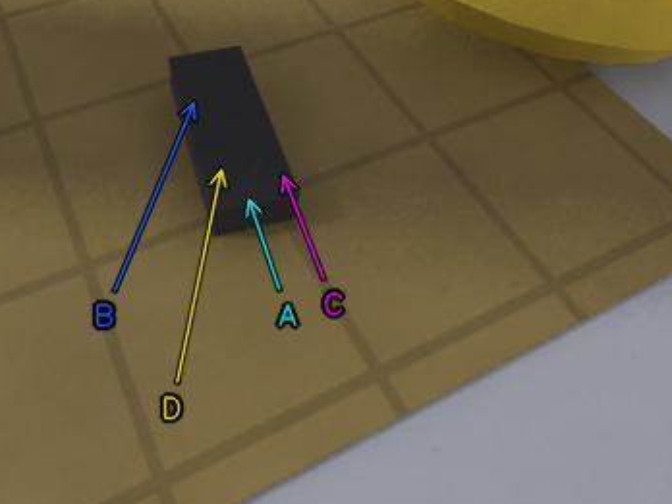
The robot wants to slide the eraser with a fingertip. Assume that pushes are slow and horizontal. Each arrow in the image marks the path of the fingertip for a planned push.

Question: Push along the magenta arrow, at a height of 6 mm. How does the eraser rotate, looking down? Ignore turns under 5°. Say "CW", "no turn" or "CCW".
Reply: CCW
